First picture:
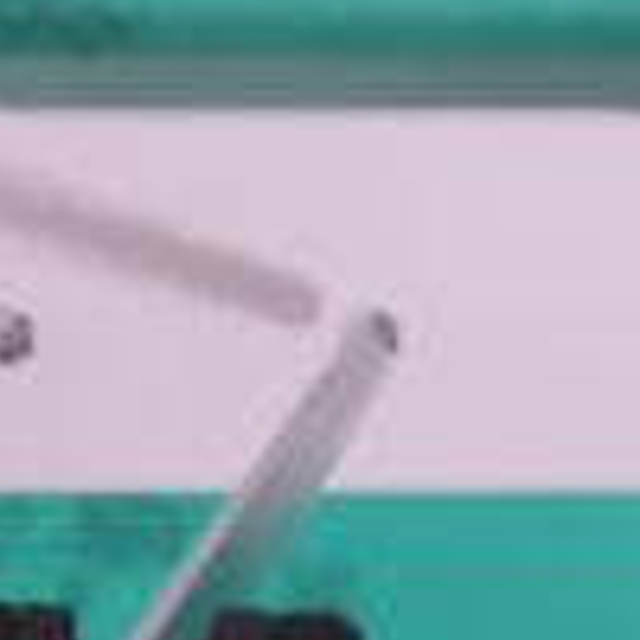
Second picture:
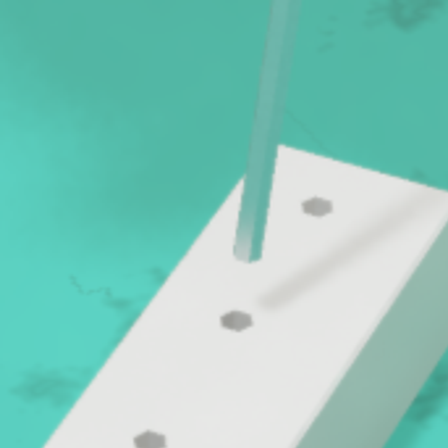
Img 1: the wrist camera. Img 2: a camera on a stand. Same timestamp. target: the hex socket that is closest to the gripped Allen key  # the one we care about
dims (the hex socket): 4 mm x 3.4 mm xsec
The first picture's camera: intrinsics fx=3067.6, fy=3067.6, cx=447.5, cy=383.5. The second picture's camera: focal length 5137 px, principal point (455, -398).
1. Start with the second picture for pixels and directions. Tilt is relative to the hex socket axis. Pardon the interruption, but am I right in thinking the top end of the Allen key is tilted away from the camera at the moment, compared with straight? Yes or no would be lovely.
Yes
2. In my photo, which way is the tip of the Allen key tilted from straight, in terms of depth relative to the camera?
Toward the camera
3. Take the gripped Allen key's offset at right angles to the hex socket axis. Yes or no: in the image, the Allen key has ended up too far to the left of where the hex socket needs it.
No
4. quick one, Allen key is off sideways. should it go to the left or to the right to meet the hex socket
to the left
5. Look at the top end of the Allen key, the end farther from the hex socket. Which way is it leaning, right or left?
Right
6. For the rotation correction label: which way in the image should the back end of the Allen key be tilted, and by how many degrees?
Left, 6°
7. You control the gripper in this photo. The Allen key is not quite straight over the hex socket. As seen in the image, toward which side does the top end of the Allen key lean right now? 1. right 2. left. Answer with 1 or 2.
1
